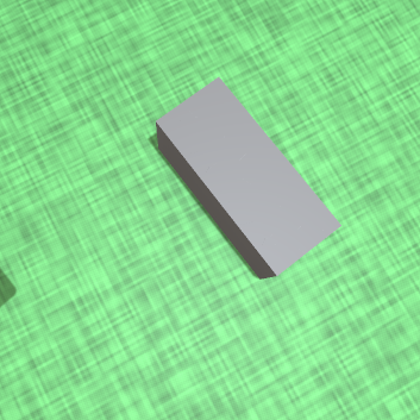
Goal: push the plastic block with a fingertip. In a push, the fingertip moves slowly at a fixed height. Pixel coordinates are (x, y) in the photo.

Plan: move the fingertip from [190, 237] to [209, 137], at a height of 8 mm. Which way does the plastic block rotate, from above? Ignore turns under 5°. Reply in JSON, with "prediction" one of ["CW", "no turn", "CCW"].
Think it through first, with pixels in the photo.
In the photo, it goes mostly up.
The center of mass is at [240, 183]. Projected to the push's height, it's at [236, 189].
The push's line passes left of the center of mass.
Pushing up, left of the center of mass, turns it clockwise.
Answer: {"prediction": "CW"}
